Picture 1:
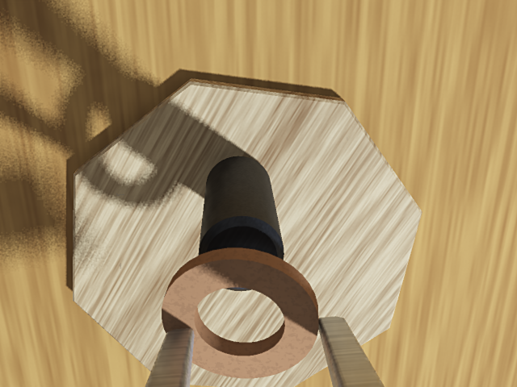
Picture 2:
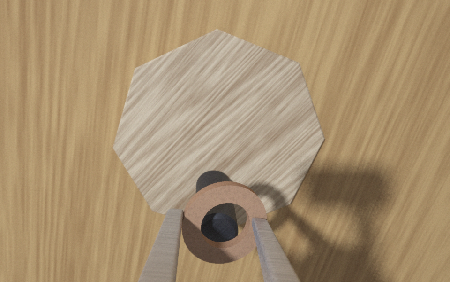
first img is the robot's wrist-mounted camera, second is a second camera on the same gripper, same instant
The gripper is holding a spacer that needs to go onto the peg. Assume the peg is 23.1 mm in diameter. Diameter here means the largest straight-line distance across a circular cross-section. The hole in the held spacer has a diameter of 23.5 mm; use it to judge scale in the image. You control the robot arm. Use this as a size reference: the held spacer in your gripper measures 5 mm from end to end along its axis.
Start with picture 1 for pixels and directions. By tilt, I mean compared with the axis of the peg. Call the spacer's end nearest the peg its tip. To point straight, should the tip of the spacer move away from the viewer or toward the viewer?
away
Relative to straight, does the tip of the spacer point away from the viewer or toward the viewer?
toward
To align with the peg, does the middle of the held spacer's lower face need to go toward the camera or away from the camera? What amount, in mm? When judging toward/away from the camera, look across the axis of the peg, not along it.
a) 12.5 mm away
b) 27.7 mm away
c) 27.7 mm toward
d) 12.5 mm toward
d
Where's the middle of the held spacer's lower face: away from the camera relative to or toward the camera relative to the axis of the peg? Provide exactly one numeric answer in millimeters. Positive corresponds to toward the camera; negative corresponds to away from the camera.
-12.5
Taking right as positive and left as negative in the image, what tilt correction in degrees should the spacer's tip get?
-8°
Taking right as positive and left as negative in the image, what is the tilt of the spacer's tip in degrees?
8°
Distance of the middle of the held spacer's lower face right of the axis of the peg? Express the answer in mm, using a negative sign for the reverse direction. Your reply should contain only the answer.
-0.6
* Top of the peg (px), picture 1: [241, 258]
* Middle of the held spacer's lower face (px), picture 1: [241, 310]
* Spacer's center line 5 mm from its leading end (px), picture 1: [239, 323]
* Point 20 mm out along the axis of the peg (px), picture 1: [243, 301]
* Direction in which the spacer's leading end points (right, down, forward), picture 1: [0.08, -0.49, 0.87]
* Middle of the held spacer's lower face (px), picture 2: [223, 220]
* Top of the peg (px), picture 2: [216, 234]
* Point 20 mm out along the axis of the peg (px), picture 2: [218, 262]
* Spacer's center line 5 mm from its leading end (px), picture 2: [225, 225]
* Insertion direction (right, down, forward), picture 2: [-0.05, -0.35, 0.94]
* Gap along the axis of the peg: 5.5 mm
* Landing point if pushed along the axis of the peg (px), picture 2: [222, 213]
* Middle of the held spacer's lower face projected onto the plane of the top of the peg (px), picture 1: [241, 298]
